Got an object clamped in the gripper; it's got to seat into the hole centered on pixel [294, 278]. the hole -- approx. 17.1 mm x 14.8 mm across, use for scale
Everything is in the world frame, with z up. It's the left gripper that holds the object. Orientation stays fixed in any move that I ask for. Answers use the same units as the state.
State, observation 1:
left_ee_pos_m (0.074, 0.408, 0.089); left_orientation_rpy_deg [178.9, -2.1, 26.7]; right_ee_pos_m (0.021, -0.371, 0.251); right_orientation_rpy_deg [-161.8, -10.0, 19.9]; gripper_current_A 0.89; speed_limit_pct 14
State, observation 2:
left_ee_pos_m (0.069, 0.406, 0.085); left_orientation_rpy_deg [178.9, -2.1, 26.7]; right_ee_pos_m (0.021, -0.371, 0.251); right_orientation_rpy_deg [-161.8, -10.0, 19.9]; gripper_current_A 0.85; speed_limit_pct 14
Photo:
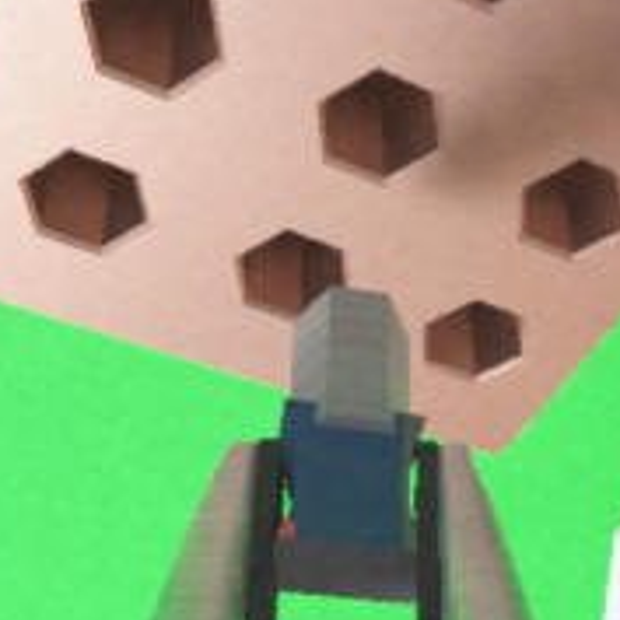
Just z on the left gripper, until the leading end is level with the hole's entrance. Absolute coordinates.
(0.069, 0.406, 0.061)
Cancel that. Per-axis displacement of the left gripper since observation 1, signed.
(-0.005, -0.002, -0.004)
